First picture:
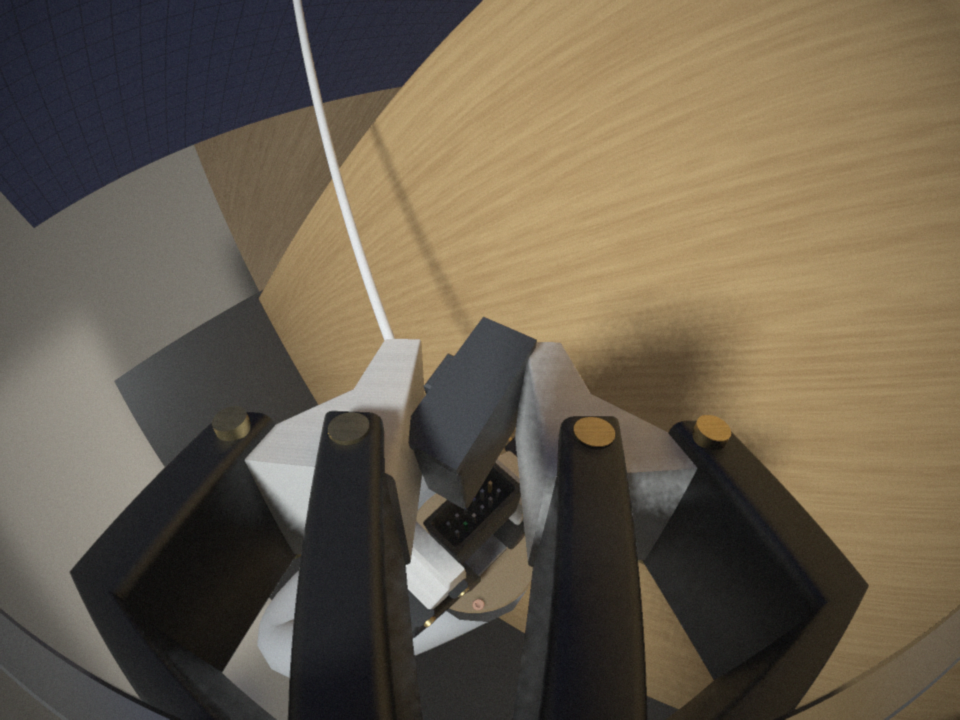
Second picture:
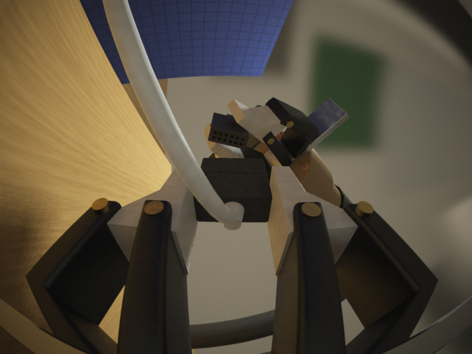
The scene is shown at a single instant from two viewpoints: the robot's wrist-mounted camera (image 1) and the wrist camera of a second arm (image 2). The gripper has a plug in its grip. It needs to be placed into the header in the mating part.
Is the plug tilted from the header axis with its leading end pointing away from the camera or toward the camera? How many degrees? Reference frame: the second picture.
0.5° away

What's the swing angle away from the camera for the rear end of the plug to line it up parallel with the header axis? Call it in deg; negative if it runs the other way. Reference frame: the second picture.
0.5

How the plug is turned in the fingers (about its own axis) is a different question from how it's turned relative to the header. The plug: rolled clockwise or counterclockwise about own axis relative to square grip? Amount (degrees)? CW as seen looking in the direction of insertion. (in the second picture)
29.4° clockwise

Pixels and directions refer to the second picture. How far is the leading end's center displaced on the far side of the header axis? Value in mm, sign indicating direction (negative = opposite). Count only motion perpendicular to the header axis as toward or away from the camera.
-1.3

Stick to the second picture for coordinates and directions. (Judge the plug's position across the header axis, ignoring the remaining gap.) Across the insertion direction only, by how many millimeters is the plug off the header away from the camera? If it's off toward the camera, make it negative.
-1.3 mm

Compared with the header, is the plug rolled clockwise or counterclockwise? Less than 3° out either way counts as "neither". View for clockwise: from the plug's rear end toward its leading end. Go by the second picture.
counterclockwise

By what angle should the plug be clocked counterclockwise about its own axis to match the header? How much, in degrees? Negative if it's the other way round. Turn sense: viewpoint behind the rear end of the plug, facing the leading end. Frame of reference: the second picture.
-14.5

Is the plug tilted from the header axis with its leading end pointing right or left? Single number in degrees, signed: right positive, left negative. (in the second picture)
0.0
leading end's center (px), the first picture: (475, 452)
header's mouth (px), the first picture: (473, 505)
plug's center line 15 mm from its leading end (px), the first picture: (473, 416)
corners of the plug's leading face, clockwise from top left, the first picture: (483, 399), (521, 418), (466, 510), (425, 487)
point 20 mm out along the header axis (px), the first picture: (471, 482)
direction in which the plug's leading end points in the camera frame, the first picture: [0.01, 0.56, 0.83]
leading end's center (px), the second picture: (228, 138)
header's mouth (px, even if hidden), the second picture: (233, 170)
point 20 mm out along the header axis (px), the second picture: (233, 148)
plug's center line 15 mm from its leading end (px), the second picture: (229, 128)
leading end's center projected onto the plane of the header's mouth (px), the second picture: (226, 167)
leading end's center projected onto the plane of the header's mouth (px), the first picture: (477, 494)
